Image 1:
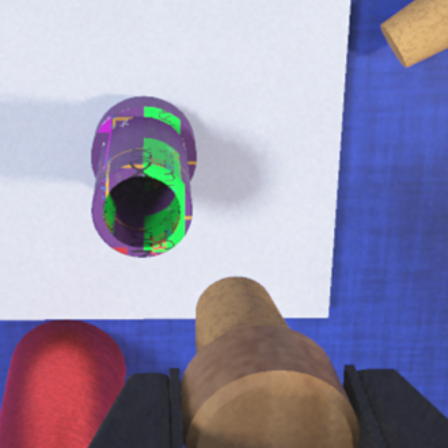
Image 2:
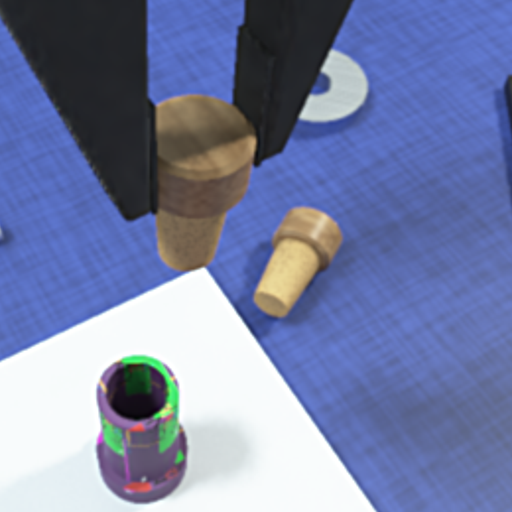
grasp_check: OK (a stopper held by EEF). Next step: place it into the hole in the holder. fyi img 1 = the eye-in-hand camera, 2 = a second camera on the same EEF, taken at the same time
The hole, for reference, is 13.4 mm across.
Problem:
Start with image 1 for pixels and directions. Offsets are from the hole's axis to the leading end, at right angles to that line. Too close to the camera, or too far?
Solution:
Too close.

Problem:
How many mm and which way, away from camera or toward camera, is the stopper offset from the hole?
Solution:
1 mm toward the camera.

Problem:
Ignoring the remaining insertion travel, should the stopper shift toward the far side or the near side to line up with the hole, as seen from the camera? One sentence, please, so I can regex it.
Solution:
It should shift toward the far side.

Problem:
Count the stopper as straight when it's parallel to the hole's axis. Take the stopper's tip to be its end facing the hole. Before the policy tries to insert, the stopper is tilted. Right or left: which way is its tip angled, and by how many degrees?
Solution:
Left, 3 degrees

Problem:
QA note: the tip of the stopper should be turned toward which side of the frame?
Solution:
Right

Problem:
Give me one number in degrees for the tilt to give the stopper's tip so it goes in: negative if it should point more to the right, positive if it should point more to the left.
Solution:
-3°

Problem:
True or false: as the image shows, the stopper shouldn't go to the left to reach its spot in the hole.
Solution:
False
